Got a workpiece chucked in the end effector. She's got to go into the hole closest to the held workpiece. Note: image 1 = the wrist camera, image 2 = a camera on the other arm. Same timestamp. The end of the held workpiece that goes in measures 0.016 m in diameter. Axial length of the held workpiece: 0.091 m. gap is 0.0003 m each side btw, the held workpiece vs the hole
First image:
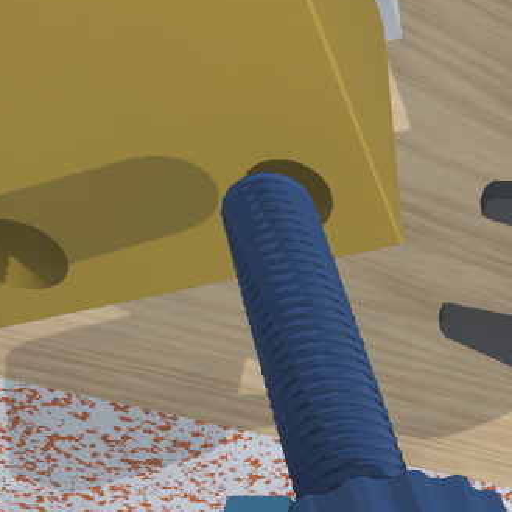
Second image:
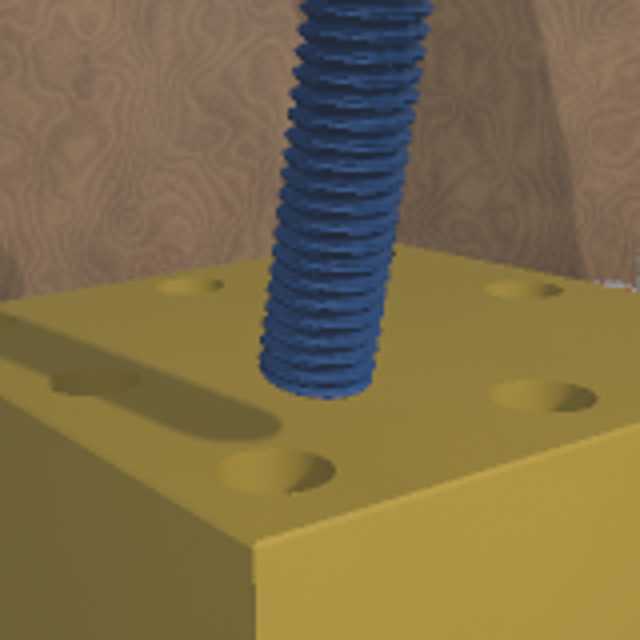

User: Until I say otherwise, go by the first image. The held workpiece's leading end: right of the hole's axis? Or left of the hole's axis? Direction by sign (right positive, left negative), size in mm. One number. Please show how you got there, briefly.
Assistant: Tip at (268,211), hole at (287,198)
Gap along the axis ≈ 12.2 mm
Pushed straight in, it lands at (269,165)
Its miss has a component of 18.3 px left
Scale that way ≈ 5.87 px/mm
Offset = 18.3 / 5.87 = 3.1 mm
=> -3.1
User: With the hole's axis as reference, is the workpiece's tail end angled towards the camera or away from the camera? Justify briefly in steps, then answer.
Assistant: If it were straight, the workpiece would be seen about 39° from end-on
It's seen about 35° from end-on
Its tail end leans 39 - 35 = 4° towards the camera, so its tip points away from the camera
=> towards
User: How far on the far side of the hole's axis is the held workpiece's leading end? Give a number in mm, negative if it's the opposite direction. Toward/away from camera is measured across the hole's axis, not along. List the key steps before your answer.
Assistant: The first image: tip at (268,211), hole at (287,198)
The second image: tip at (314,373), hole at (274,470)
Let g be the gap along the axis, d the offset away from the first image's camera, and s the offset to the right in the first image
s ≈ -3.1 mm
In the first image it looks 2.4 mm out along the axis: 0.62 g + 0.78 d + 0.01 s = 2.4
In the second image it looks 13.0 mm out along the axis: 0.93 g - 0.08 d - 0.36 s = 13.0
Solving: g = 12.2 mm, d = -6.6 mm
=> -6.6
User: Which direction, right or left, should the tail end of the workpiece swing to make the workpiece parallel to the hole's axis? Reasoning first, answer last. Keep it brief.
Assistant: Tip at (268,211)
50 mm back along its center line: (333,423)
If it were straight, that would be at (265,444)
The difference has a component of 67.2 px right
At about 7.22 px/mm, that's 67.2 / 7.22 = 9.3 mm
Its tail end leans asin(9.3 / 50) = 11° that way, so its tip points left
=> left
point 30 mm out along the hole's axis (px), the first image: (287,317)
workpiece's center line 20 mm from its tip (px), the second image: (334,234)
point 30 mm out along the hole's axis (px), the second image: (269,252)
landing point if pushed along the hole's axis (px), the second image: (315,458)
